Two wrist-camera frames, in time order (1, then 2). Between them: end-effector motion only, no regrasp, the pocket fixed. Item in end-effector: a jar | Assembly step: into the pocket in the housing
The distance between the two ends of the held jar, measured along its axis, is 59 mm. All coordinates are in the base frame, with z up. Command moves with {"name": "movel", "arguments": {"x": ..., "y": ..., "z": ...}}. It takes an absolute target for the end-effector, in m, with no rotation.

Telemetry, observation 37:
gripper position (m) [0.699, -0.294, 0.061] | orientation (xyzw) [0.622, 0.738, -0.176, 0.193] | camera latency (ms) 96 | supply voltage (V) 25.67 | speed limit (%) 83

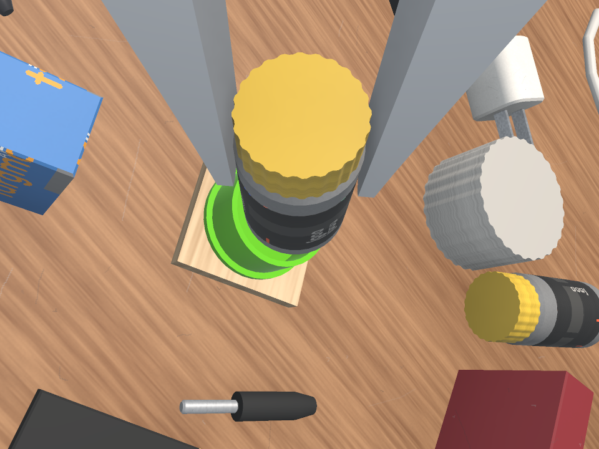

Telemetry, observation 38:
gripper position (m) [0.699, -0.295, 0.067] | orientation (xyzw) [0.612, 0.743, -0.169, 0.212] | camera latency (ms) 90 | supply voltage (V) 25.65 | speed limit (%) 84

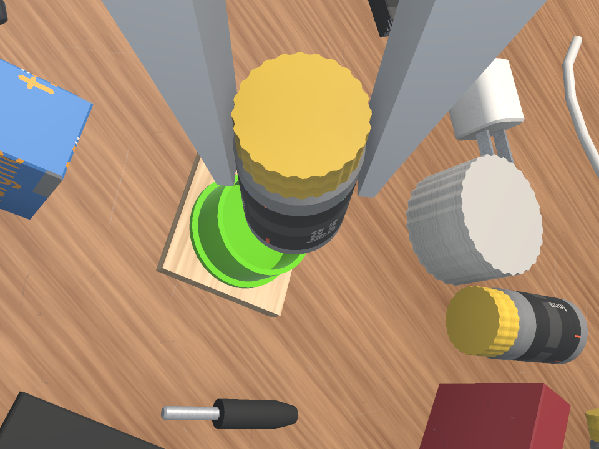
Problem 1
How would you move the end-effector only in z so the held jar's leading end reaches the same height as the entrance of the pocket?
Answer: {"name": "movel", "arguments": {"x": 0.699, "y": -0.295, "z": 0.051}}

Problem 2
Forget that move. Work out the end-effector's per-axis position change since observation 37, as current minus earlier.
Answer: [0.000, -0.001, 0.006]
